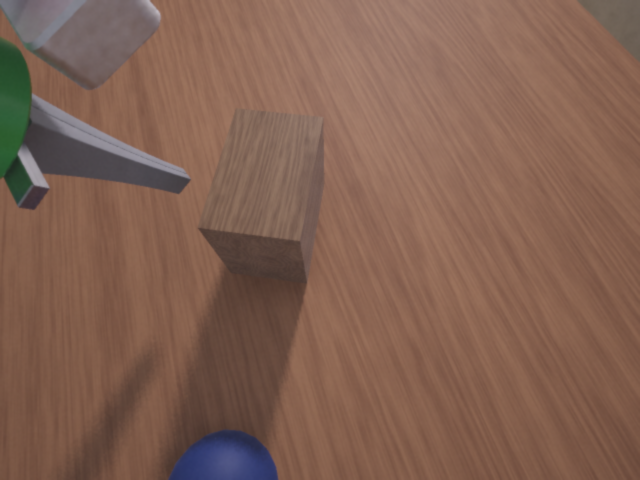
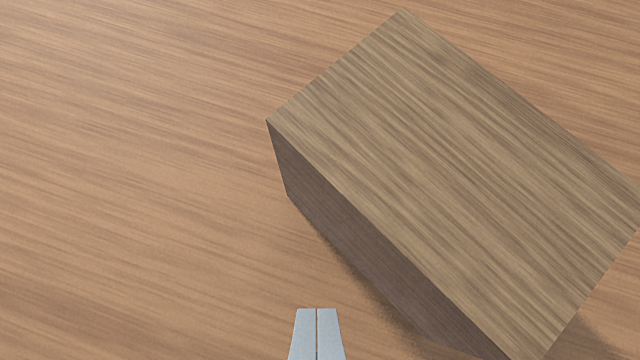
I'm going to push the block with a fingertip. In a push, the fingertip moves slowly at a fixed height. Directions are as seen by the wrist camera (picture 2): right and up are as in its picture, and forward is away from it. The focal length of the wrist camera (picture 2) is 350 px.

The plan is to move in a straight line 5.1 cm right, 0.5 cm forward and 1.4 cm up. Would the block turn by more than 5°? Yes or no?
Yes

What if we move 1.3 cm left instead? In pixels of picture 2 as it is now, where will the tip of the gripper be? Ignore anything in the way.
(270, 327)

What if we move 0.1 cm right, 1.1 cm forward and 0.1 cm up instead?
(321, 309)
